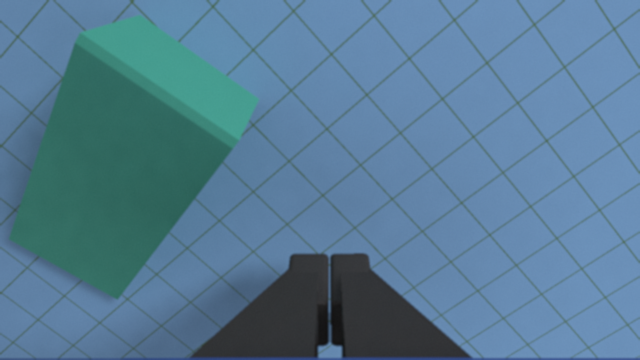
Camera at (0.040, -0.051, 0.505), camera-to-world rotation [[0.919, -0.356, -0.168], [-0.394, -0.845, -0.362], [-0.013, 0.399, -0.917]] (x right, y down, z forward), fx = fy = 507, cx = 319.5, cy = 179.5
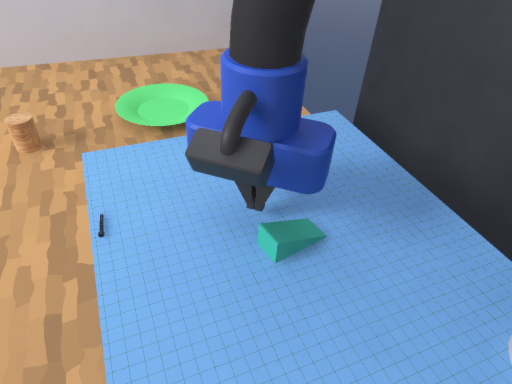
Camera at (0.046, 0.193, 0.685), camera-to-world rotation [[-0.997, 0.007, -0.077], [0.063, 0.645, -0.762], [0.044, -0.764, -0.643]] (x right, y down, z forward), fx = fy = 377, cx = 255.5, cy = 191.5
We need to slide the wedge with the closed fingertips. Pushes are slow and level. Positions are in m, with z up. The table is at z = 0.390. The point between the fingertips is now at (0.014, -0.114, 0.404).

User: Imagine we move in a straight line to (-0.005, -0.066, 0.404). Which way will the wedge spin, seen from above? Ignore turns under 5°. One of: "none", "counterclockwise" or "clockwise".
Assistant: counterclockwise

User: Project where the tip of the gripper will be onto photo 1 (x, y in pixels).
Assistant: (154, 125)

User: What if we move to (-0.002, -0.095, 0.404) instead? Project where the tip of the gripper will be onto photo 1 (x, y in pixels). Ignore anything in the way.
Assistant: (229, 230)

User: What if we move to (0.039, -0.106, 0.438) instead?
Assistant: (453, 304)
